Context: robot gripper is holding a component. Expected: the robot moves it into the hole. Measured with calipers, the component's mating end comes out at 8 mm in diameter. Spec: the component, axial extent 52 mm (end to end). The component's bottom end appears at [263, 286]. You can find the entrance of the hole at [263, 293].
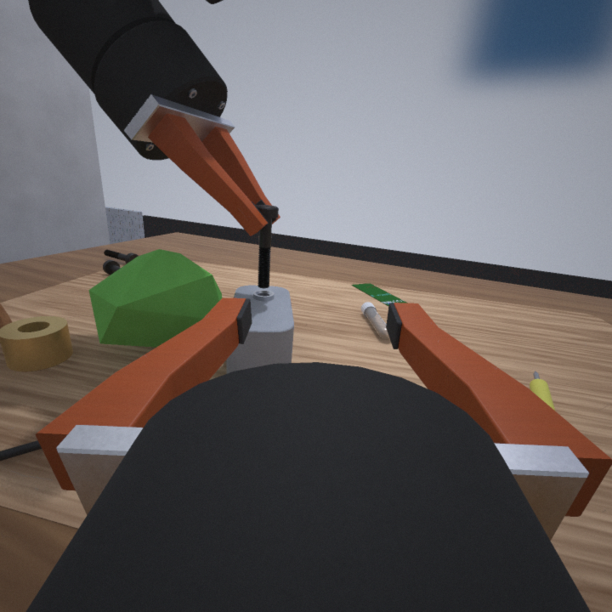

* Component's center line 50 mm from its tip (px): [266, 209]
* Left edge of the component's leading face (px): [257, 286]
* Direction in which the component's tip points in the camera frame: [-0.08, 0.92, 0.39]
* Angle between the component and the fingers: 44°
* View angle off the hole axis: 70°
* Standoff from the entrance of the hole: 5.0 mm
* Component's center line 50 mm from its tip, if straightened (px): [266, 209]
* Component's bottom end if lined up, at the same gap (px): [264, 286]
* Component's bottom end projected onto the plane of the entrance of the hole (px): [263, 293]
